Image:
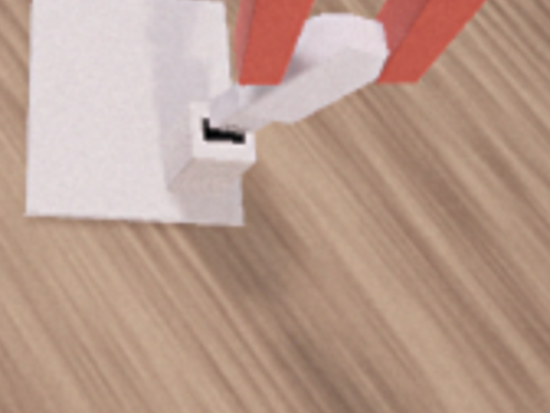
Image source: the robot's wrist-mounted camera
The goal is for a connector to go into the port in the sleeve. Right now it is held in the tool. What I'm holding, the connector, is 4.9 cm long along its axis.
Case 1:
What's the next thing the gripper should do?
Swing the connector's top 15° to the left, pivoting on its tip. Move the connector 3.6 mm to the right and 2.5 mm toward the top of the picture. Then slide it straight in.

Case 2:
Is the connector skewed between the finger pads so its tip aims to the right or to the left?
left
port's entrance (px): (223, 130)
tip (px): (228, 118)
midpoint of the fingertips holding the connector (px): (324, 59)
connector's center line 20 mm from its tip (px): (278, 88)
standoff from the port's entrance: 13.8 mm
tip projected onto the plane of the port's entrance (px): (211, 138)
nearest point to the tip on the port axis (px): (241, 110)
